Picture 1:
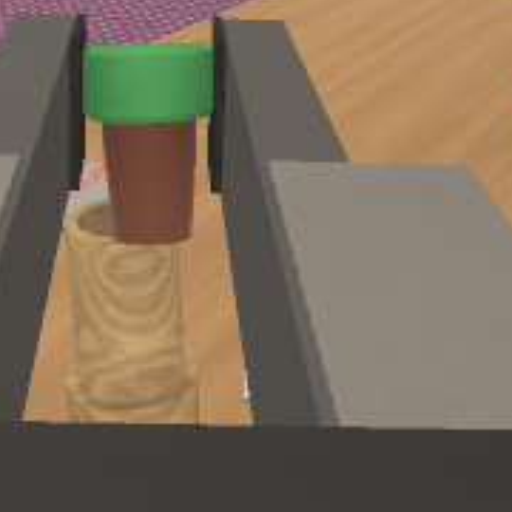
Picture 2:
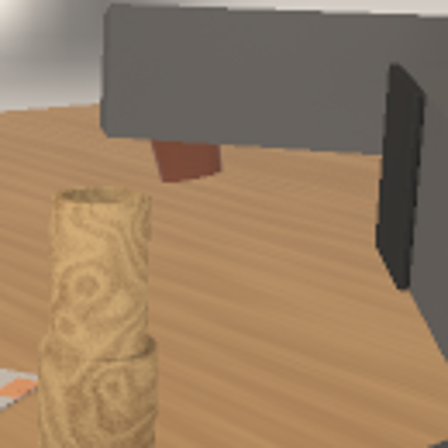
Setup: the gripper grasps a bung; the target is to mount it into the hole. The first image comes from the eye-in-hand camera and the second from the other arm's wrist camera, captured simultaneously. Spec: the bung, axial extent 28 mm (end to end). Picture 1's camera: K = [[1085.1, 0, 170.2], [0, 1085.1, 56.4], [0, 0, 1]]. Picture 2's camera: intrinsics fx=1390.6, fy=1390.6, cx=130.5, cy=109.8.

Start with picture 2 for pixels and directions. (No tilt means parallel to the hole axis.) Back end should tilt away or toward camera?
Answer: toward

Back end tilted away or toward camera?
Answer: away

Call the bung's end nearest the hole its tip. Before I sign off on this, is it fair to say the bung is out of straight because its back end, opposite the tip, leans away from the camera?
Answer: Yes

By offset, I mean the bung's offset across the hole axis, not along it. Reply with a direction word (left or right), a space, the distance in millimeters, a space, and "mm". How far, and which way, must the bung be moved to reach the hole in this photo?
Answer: left 17 mm

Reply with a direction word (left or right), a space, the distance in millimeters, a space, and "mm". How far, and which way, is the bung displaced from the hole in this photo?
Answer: right 17 mm

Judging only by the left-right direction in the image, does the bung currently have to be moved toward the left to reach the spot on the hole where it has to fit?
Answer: Yes

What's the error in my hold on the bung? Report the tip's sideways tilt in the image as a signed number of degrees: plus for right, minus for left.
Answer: 12°
